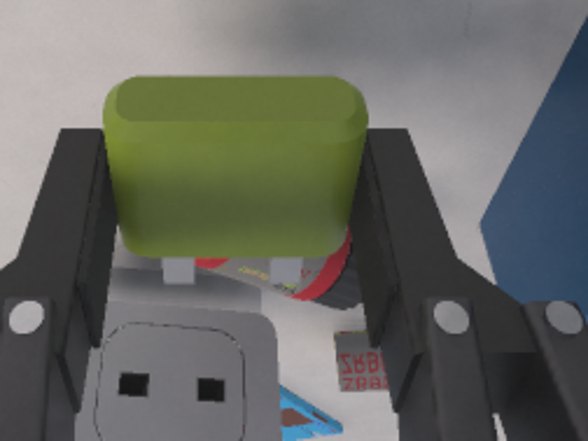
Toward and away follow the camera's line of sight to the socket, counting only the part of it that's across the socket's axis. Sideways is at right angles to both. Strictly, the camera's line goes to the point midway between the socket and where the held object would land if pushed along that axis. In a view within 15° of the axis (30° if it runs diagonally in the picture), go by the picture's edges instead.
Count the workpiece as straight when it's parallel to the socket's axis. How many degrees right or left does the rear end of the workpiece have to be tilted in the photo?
12° right.
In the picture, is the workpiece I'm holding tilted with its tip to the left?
No
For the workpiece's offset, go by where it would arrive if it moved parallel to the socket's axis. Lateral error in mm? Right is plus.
2.7 mm
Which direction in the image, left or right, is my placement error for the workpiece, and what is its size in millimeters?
Right, 2.7 mm
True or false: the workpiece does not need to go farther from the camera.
True
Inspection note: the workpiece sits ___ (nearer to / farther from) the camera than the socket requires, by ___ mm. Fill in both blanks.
Farther from, 1.7 mm
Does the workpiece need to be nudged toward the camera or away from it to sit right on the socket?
Toward it
